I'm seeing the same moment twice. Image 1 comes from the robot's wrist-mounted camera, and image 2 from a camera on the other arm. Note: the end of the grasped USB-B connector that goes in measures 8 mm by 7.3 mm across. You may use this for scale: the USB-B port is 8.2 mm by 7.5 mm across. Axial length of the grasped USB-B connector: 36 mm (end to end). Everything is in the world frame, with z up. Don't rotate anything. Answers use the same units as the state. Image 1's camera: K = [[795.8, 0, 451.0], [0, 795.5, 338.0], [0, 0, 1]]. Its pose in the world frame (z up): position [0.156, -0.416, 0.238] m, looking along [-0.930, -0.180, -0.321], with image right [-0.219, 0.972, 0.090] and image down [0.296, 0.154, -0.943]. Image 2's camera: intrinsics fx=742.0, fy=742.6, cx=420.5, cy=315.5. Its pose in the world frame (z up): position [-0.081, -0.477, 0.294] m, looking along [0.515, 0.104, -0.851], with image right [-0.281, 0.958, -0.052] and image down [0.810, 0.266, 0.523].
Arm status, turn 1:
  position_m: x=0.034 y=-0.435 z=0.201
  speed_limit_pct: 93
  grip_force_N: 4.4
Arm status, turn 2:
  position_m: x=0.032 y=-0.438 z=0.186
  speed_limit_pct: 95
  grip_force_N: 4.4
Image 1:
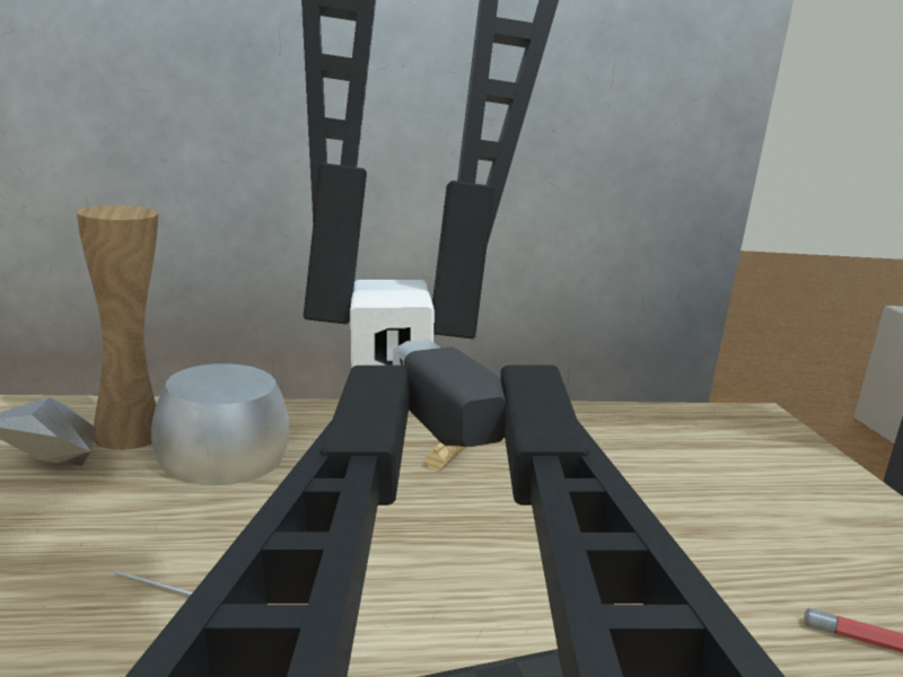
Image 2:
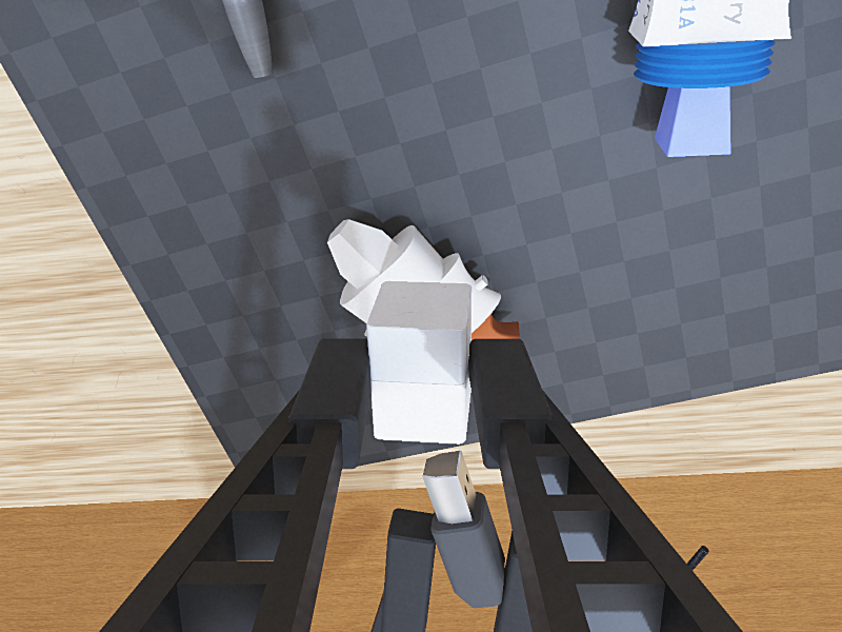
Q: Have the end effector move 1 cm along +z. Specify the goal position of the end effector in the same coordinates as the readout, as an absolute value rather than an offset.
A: x=0.032 y=-0.438 z=0.196

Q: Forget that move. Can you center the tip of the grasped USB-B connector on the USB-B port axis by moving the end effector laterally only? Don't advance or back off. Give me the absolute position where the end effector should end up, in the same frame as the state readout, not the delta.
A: x=0.033 y=-0.441 z=0.185

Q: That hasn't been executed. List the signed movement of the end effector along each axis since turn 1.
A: x=-0.002 y=-0.003 z=-0.015
